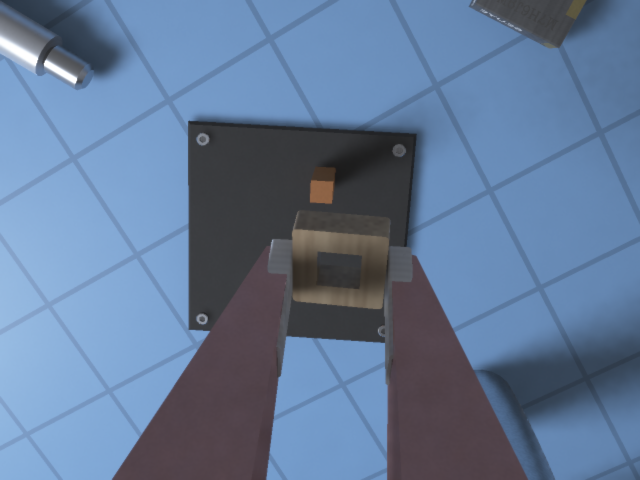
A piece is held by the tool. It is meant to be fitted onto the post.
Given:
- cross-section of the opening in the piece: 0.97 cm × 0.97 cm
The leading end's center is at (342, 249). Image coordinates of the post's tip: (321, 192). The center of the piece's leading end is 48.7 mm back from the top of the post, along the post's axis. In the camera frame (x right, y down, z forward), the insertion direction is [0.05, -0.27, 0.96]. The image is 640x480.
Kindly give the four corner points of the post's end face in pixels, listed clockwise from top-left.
(310, 180), (333, 181), (332, 203), (309, 202)

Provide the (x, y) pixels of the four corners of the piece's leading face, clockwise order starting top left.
(297, 208), (390, 216), (383, 287), (297, 279)

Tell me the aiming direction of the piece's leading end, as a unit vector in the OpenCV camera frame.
[0.12, -0.60, 0.79]

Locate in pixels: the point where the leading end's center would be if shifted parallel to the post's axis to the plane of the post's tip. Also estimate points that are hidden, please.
(344, 204)

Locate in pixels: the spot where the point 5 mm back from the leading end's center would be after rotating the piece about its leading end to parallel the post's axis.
(341, 256)

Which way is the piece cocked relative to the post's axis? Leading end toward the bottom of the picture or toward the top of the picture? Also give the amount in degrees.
up, 21 deg

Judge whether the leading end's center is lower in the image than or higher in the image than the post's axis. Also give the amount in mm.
lower, 3.7 mm

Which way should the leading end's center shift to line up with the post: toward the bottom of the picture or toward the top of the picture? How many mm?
up, 3.7 mm

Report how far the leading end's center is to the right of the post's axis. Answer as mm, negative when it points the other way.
7.0

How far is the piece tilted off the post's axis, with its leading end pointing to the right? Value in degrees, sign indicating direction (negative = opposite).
4

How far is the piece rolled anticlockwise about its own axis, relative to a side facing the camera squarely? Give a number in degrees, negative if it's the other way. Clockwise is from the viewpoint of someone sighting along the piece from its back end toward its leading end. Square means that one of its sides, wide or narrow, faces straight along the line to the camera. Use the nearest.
5
